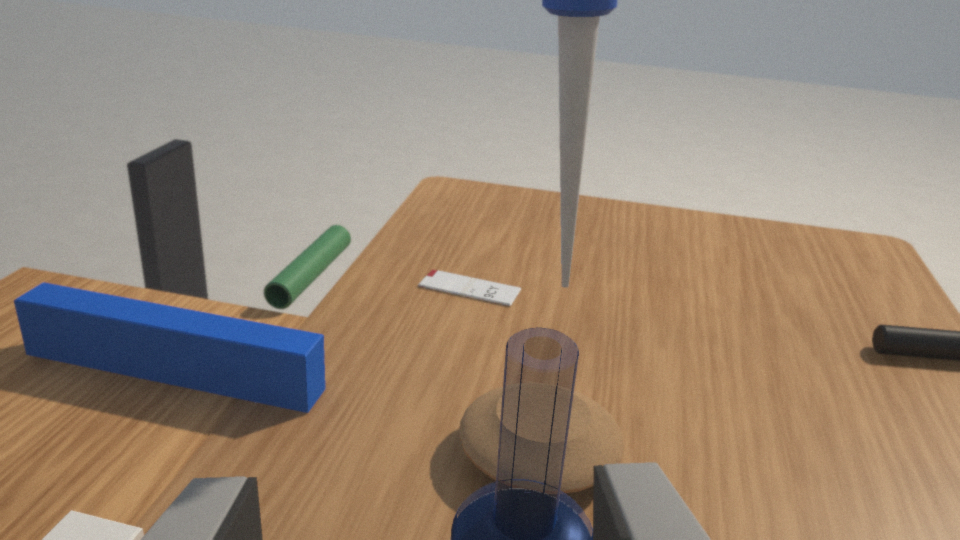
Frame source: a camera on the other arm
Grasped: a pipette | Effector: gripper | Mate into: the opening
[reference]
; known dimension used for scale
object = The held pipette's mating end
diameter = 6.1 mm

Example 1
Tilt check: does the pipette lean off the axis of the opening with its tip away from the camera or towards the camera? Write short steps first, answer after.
If it were straight, the pipette would be seen about 58° from end-on
It's seen about 63° from end-on
Its rear end leans 63 - 58 = 5° away from the camera, so its tip points towards the camera
Answer: Towards
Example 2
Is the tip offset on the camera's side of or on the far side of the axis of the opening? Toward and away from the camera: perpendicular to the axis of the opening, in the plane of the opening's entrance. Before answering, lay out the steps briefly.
Tip at (565, 286), opening at (542, 347)
Gap along the axis ≈ 16.9 mm
Pushed straight in, it lands at (555, 364)
Its miss has a component of 14.6 px towards the camera
Scale that way ≈ 3.29 px/mm
Offset = 14.6 / 3.29 = 4.4 mm
Answer: Camera's side
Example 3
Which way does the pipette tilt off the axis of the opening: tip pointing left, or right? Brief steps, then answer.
Tip at (565, 286)
30 mm back along its center line: (573, 113)
If it were straight, that would be at (584, 118)
The difference has a component of 11.6 px left
At about 6.59 px/mm, that's 11.6 / 6.59 = 1.8 mm
Its rear end leans asin(1.8 / 30) = 3° that way, so its tip points right
Answer: Right
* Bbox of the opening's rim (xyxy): [523, 336, 562, 359]
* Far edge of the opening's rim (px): (544, 336)
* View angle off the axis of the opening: 53°
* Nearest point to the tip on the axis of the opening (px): (550, 270)
